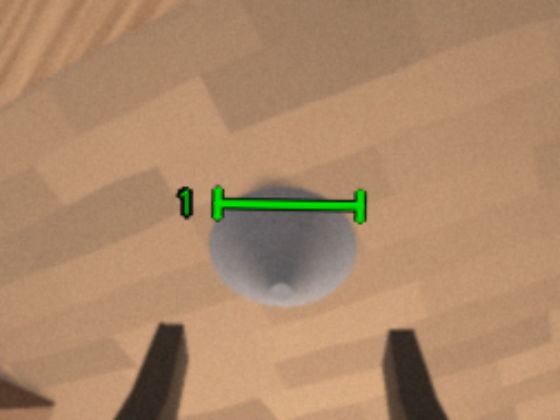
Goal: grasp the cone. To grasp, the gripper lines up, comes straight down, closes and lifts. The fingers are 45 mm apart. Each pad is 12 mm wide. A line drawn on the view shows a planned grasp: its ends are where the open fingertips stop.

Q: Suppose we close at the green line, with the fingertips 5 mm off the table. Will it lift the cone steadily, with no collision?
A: No.
